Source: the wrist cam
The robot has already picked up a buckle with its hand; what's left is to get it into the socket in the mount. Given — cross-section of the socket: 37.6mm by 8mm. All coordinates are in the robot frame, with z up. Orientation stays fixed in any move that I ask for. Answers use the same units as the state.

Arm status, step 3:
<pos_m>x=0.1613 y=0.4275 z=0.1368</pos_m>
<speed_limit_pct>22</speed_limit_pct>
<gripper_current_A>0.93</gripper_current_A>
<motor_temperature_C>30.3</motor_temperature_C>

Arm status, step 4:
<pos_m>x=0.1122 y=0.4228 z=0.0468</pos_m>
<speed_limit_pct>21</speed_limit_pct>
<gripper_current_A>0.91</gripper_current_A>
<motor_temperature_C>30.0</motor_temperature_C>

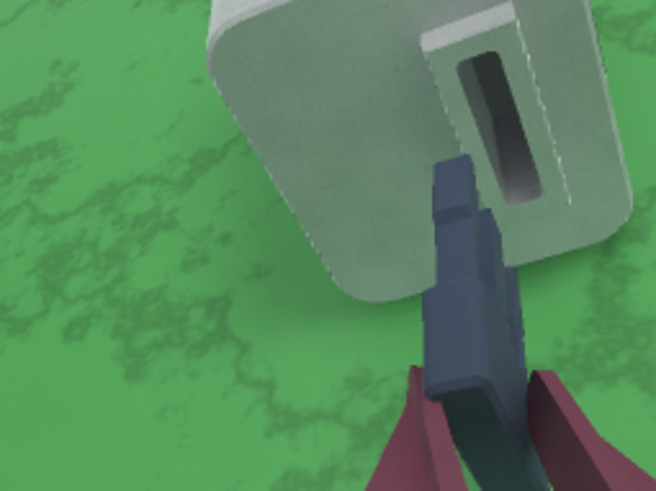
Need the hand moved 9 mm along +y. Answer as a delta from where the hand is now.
x=0.0000 y=0.0090 z=0.0000
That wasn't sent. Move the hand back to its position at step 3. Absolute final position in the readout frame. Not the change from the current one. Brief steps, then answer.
Now at x=0.1122 y=0.4228 z=0.0468
Move by x=0.0491 y=0.0047 z=0.0900
x: 0.1122 + 0.0491 = 0.1613
y: 0.4228 + 0.0047 = 0.4275
z: 0.0468 + 0.0900 = 0.1368
Answer: x=0.1613 y=0.4275 z=0.1368
